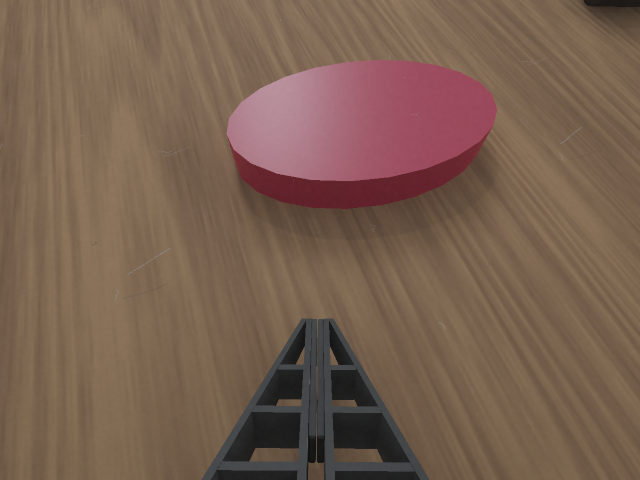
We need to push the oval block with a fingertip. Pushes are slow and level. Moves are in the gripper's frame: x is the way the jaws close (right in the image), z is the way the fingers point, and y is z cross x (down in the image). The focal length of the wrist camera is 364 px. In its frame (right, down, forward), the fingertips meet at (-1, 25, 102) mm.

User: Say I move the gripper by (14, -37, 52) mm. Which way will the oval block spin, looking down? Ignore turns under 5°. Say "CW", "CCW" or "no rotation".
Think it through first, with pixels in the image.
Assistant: The push goes from (317, 329) to (358, 157).
In the image, it goes mostly up.
The center of mass is at (362, 130). Projected to the push's height, it's at (363, 123).
The push's line passes through the center of mass.
Pushing up, through the center of mass, slides it with almost no turn.
Answer: no rotation
